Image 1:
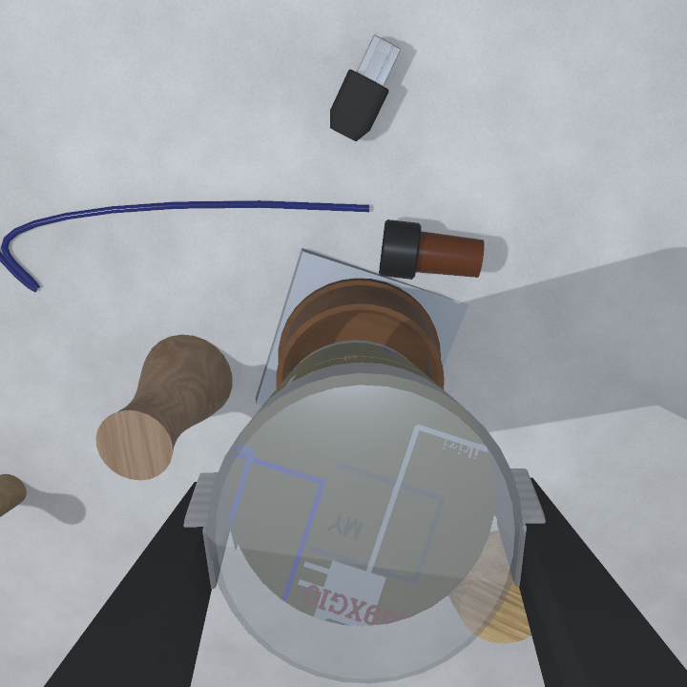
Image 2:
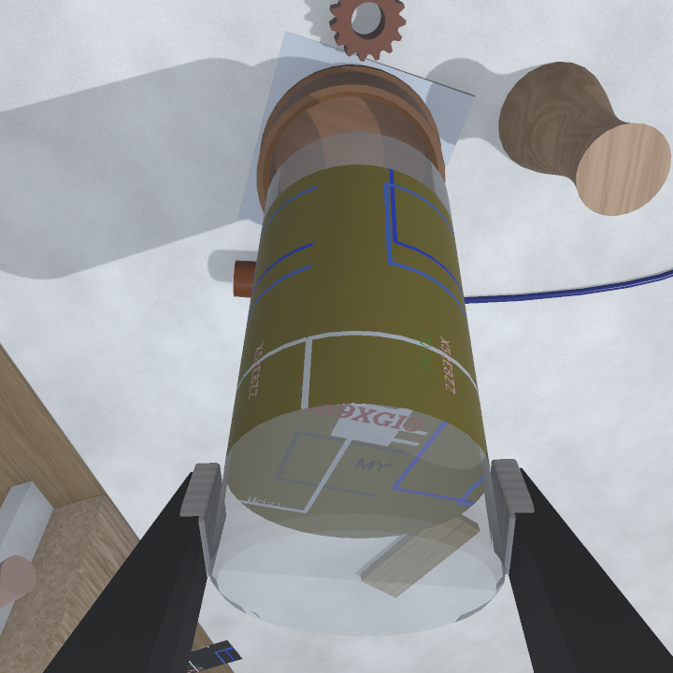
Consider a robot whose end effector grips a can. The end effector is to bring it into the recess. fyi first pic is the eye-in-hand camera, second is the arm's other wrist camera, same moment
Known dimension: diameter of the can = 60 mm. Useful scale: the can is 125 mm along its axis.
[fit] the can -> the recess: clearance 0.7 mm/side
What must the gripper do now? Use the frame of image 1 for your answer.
Swing the can's back end 18 degrees away from the camera, pivoting on its leading end. Shift the can 2 mm right and 1 mm towards the camera. Then slide it straight in.
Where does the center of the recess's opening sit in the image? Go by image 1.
[359, 384]
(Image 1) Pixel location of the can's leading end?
[355, 419]
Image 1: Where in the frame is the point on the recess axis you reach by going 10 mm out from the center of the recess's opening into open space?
[360, 394]
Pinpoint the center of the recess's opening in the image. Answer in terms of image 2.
[350, 184]
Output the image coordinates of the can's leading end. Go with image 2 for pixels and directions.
[356, 210]
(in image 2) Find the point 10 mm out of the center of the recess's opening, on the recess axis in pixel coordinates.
[350, 192]
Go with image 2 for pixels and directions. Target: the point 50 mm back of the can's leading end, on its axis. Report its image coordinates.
[356, 320]
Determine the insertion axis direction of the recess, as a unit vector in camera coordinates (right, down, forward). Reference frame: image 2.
[0.02, -0.51, 0.86]
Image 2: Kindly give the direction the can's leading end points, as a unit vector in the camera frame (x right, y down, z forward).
[0.03, -0.74, 0.67]
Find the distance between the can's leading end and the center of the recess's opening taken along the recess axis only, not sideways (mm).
31 mm
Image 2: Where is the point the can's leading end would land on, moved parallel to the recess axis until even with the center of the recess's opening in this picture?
[356, 182]
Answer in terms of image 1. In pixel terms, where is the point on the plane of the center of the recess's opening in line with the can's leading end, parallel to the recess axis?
[354, 385]
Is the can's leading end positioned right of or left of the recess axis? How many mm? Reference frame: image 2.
right, 2 mm
